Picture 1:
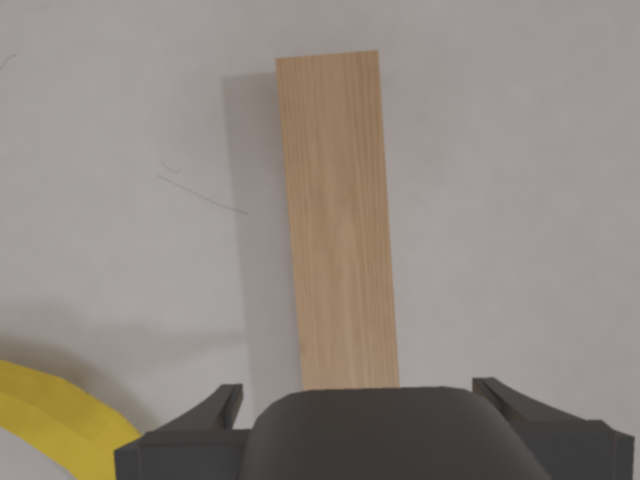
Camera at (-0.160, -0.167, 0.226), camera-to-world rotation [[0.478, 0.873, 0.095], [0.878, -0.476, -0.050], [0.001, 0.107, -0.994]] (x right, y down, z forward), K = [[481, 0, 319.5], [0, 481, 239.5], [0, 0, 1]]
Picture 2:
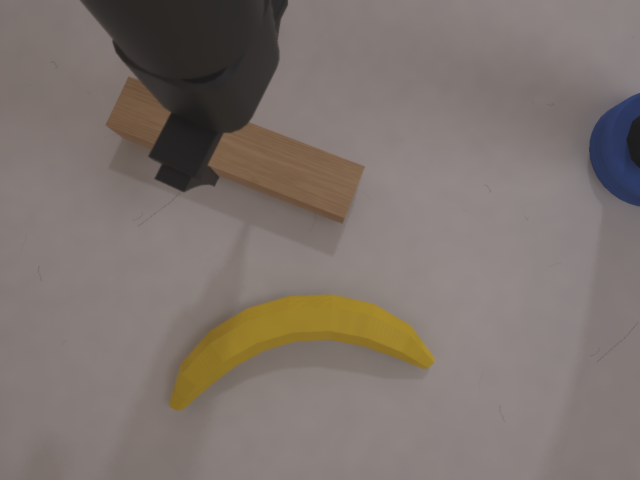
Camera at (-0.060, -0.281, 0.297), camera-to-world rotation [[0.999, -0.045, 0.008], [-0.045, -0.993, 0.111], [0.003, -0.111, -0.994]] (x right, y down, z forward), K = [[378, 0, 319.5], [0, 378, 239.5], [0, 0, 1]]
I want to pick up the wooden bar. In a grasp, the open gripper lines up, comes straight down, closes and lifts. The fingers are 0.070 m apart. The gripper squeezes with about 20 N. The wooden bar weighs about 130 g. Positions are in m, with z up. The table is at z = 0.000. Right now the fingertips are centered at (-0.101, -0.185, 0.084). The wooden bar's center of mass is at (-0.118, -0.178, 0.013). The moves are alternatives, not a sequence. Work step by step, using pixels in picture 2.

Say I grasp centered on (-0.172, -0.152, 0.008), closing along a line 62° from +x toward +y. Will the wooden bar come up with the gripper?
Open fingertips: (150, 164) and (191, 88)
Their height above the table: 0.008 m
Way in: clear.
The fingers overlap it by 0.018 m from their tips.
Width at the pads: 0.041 m
Once gripped, the pads press on it head-on.
Weight: about 130 g
Center of mass: (238, 151), 0.060 m horizontally from the middle of where it's gripped
The pads can hold that.
Answer: Yes

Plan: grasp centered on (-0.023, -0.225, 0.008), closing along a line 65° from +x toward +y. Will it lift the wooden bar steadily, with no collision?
Open fingertips: (346, 249) and (379, 167)
Their height above the table: 0.008 m
Way in: clear.
Between the pads: nothing. They close 0.007 m to the side of it.
Answer: No.

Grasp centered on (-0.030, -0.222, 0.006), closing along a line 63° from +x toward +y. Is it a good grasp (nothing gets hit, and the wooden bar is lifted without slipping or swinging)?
Open fingertips: (335, 245) and (371, 164)
Their height above the table: 0.006 m
Way in: clear.
The fingers overlap it by 0.020 m from their tips.
They only catch its edge, so the first finger pushes it aside.
Answer: No.

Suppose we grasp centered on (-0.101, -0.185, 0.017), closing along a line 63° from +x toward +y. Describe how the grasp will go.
Open fingertips: (240, 200) and (279, 119)
Their height above the table: 0.017 m
Way in: clear.
The fingers overlap it by 0.009 m from their tips.
Width at the pads: 0.041 m
Once gripped, the pads press on it head-on.
Weight: about 130 g
Center of mass: (238, 151), 0.019 m horizontally from the middle of where it's gripped
The pads can hold that.
Answer: It's held firmly, and lifts cleanly.

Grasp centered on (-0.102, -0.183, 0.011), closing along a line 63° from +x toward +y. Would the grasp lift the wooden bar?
Open fingertips: (240, 198) and (279, 118)
Their height above the table: 0.011 m
Way in: clear.
The fingers overlap it by 0.015 m from their tips.
Width at the pads: 0.041 m
Once gripped, the pads press on it head-on.
Weight: about 130 g
Center of mass: (238, 151), 0.017 m horizontally from the middle of where it's gripped
The pads can hold that.
Answer: Yes.
